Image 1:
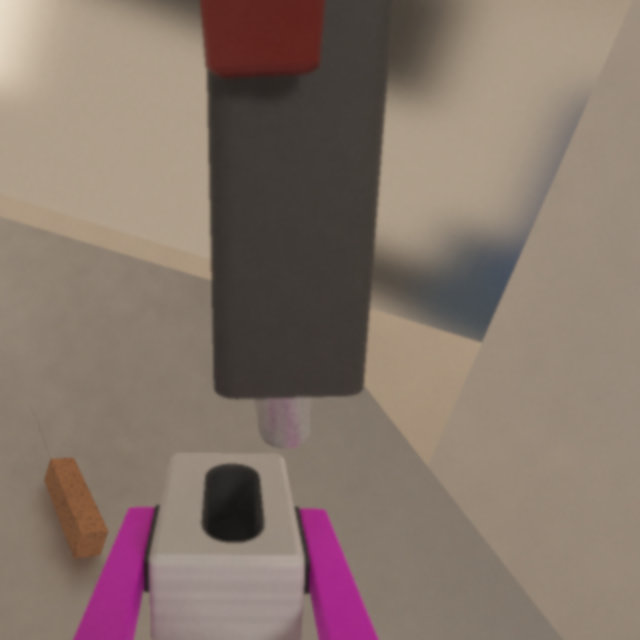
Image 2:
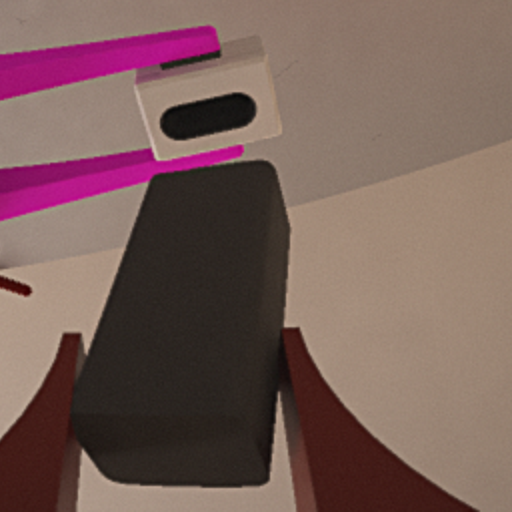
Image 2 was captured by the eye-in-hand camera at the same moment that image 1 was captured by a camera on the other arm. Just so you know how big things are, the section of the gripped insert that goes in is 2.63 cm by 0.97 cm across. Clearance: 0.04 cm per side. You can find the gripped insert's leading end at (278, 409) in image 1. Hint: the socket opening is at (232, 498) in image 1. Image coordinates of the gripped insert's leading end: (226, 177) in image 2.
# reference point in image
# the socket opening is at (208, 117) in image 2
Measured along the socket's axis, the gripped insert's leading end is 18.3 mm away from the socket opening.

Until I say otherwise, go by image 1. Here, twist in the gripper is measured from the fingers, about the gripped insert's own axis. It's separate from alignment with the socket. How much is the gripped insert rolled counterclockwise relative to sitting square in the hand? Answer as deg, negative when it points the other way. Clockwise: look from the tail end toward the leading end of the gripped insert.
15
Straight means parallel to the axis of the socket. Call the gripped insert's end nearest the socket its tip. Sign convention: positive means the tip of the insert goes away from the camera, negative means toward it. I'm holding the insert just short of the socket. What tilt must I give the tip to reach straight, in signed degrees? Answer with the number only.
-11
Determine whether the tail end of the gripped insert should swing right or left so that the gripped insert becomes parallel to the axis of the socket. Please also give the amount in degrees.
0°
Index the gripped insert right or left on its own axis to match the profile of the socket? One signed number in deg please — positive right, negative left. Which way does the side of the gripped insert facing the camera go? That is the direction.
-2
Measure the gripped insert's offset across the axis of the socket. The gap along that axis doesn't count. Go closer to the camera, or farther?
Closer.
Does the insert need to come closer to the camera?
Yes.
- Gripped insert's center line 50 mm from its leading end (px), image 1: (283, 163)
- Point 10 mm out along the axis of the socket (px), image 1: (233, 452)
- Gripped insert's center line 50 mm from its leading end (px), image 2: (198, 313)
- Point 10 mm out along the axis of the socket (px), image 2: (210, 135)
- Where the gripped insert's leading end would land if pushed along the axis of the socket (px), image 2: (221, 141)
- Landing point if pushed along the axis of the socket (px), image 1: (276, 493)
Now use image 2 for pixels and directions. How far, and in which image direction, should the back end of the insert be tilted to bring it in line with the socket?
11° to the right
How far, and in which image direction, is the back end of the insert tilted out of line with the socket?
11° to the left
